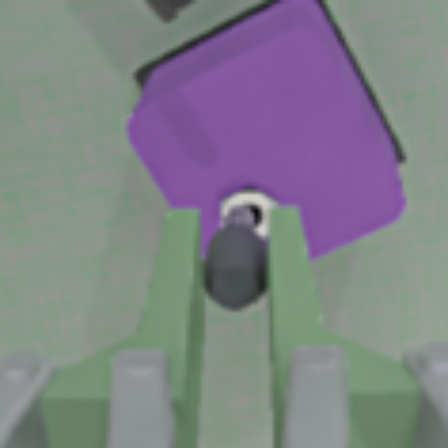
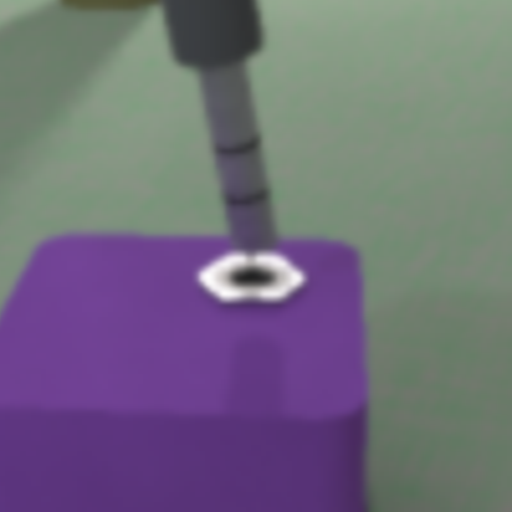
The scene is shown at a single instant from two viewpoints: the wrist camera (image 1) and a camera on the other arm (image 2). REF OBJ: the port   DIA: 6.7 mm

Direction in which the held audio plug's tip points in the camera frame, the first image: [0.01, -0.28, 0.96]
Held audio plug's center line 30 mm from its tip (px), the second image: [218, 47]
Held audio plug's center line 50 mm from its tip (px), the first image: [234, 286]
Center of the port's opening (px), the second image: [252, 277]
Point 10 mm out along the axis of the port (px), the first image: [247, 236]
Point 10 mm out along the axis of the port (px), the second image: [251, 209]
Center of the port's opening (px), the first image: [249, 216]
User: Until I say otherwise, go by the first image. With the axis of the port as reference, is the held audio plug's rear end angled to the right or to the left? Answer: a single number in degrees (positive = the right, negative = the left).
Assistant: 1.1
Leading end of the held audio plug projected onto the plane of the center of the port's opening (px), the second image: [256, 286]
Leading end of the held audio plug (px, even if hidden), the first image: [239, 218]
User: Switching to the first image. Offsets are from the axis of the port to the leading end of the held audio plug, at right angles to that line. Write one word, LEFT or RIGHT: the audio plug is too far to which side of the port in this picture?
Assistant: LEFT
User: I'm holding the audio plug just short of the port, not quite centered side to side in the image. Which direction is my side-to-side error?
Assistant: Leftward.
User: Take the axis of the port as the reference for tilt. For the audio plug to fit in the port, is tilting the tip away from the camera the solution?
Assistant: No
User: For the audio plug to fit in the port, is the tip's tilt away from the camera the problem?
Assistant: Yes
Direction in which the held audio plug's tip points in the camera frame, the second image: [0.18, 0.90, 0.41]
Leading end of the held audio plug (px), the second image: [256, 249]
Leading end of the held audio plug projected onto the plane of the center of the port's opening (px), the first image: [240, 208]
